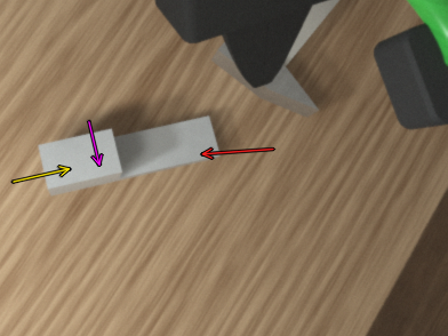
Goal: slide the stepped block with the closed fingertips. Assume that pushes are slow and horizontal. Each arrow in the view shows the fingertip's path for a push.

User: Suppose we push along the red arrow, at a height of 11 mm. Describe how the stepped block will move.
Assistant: It slides along with almost no turn.
